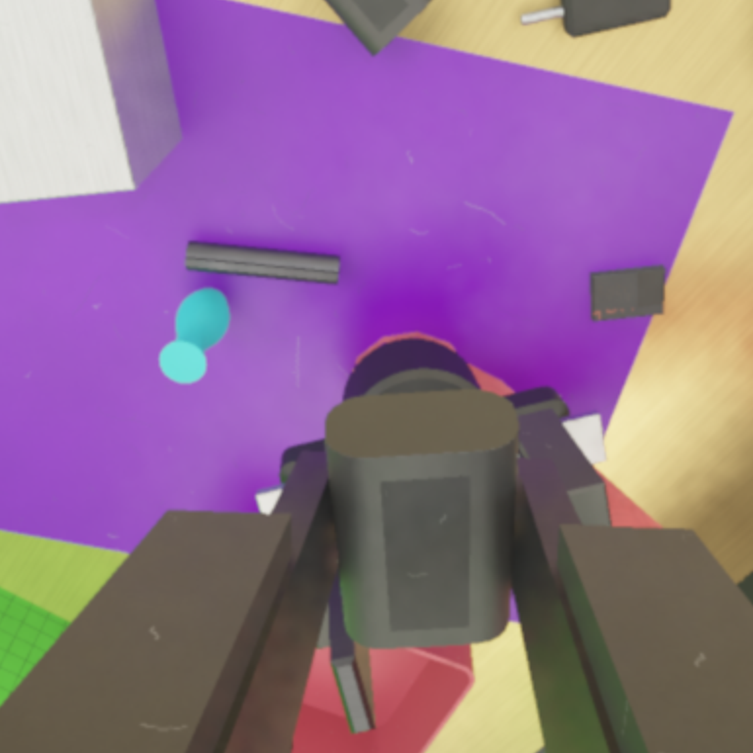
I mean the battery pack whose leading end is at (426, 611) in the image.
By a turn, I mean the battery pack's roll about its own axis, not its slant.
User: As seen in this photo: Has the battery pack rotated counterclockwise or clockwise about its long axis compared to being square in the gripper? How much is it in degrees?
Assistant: counterclockwise, 6°

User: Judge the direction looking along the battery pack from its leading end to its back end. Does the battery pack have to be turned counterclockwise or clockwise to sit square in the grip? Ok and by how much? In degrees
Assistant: counterclockwise, 6°

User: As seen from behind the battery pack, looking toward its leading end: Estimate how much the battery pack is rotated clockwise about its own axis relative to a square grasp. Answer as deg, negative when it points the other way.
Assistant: -6

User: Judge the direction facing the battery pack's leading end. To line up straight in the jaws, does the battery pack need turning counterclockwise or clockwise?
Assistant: counterclockwise
